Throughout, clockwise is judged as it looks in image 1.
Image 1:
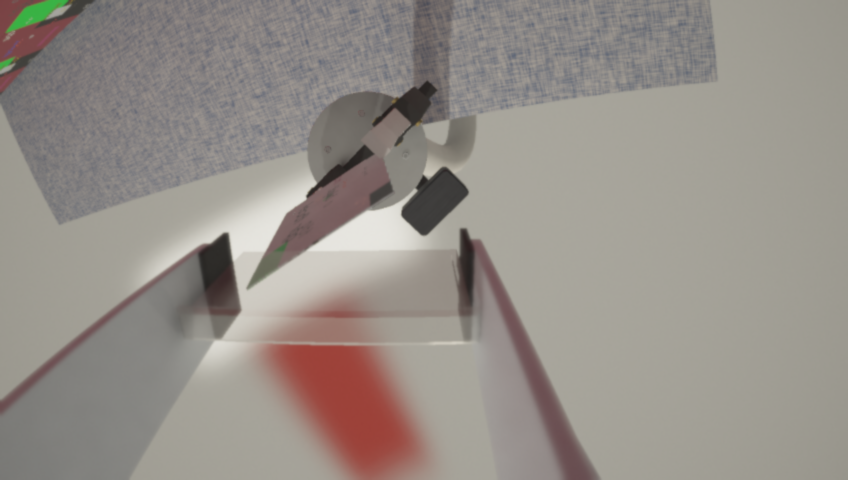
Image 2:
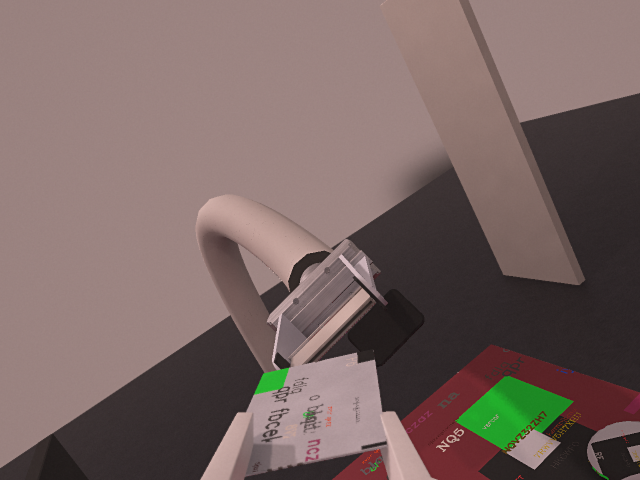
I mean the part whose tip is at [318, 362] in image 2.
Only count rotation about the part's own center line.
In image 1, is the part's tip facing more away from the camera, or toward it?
toward

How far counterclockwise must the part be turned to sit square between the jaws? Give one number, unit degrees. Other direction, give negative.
14
